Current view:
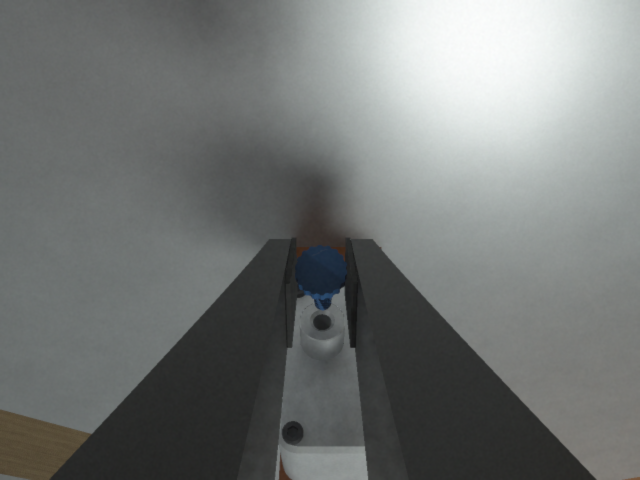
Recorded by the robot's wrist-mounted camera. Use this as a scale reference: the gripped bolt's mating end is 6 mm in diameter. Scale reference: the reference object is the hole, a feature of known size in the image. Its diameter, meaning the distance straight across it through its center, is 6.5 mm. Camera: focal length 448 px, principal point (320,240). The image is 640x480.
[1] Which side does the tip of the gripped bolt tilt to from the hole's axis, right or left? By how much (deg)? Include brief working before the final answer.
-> Tip at (322,302)
30 mm back along its center line: (321,274)
If it were straight, that would be at (323,243)
The difference has a component of 2.1 px left
At about 3.52 px/mm, that's 2.1 / 3.52 = 0.6 mm
Its tail end leans asin(0.6 / 30) = 1° that way, so its tip points right
Answer: Right, 1°
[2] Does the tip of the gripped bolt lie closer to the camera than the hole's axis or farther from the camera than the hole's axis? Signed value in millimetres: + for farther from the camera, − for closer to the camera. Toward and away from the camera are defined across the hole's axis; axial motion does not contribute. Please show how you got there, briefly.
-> Tip at (322,302), hole at (322,320)
Gap along the axis ≈ 7.3 mm
Pushed straight in, it lands at (322,313)
Its miss has a component of 6.5 px farther from the camera
Scale that way ≈ 2.46 px/mm
Offset = 6.5 / 2.46 = 2.6 mm
Answer: 2.6
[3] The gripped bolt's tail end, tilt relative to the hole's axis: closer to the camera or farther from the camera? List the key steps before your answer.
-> Tip at (322,302)
30 mm back along its center line: (321,274)
If it were straight, that would be at (323,243)
The difference has a component of 27.0 px closer to the camera
At about 2.72 px/mm, that's 27.0 / 2.72 = 9.9 mm
Its tail end leans asin(9.9 / 30) = 19° that way, so its tip points farther from the camera
Answer: Closer
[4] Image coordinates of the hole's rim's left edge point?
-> (313,320)
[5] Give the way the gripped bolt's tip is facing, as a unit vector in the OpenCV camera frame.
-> [0.02, 0.38, 0.92]
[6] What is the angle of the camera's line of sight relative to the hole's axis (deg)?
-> 32°
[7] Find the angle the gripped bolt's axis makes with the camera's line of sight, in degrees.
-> 15°
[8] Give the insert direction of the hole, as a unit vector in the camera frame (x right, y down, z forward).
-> [0.00, 0.67, 0.75]
